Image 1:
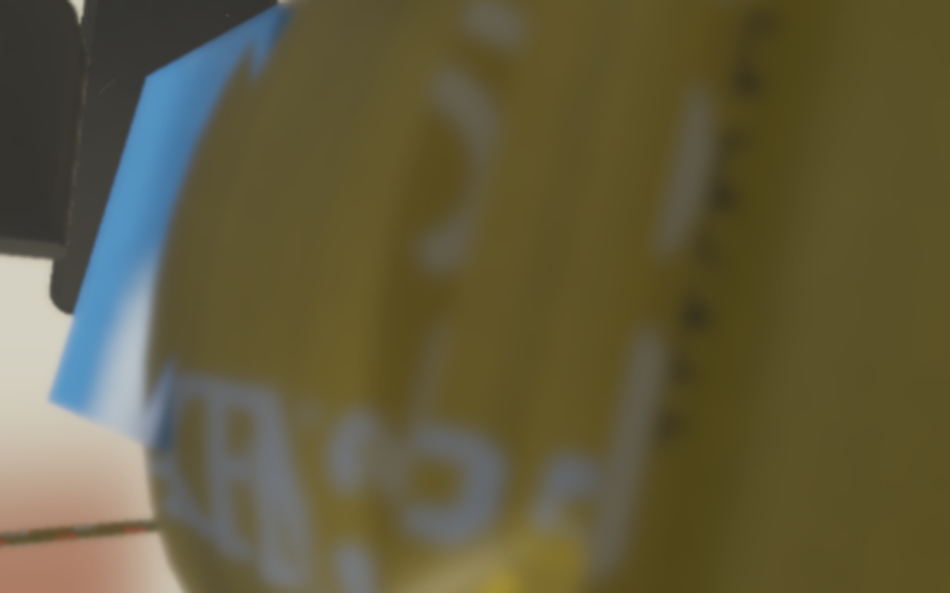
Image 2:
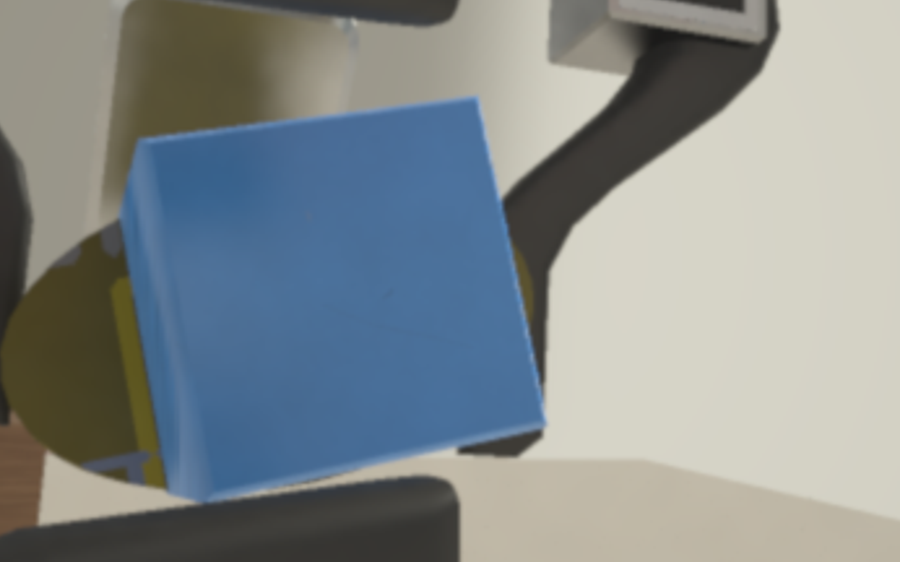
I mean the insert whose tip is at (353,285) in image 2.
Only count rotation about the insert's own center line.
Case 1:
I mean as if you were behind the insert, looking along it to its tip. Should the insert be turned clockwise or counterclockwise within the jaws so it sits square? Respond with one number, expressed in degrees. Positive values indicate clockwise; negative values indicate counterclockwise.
-15

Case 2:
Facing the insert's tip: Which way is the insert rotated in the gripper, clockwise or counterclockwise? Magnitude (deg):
Counterclockwise, 15°

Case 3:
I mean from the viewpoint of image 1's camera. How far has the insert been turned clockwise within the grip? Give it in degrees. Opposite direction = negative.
15
